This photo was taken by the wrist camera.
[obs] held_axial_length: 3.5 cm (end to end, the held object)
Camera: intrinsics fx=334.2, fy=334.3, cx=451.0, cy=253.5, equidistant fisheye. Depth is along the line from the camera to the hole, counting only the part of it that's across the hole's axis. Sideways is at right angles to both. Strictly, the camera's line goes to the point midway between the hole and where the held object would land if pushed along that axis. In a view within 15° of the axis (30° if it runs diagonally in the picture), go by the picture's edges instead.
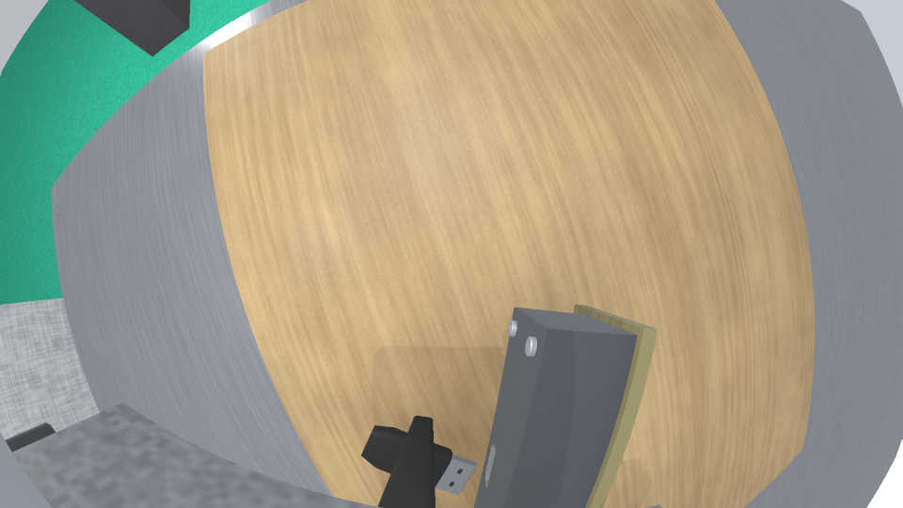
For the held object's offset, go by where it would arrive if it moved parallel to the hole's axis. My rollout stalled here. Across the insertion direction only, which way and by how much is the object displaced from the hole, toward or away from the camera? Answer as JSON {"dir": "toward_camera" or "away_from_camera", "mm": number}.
{"dir": "away_from_camera", "mm": 10.5}
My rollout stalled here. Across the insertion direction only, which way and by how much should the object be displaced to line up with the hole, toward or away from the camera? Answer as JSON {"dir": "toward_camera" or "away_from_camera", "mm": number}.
{"dir": "toward_camera", "mm": 10.5}
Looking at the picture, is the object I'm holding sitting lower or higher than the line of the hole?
lower
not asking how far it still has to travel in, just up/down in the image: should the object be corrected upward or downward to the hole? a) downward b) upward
b
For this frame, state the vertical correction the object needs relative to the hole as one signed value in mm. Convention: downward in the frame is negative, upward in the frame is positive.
+5.0 mm
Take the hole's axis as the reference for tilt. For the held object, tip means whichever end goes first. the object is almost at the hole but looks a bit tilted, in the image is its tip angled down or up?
its tip is angled down.
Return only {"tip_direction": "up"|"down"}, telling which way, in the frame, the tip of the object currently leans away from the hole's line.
{"tip_direction": "down"}
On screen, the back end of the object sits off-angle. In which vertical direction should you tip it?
Down
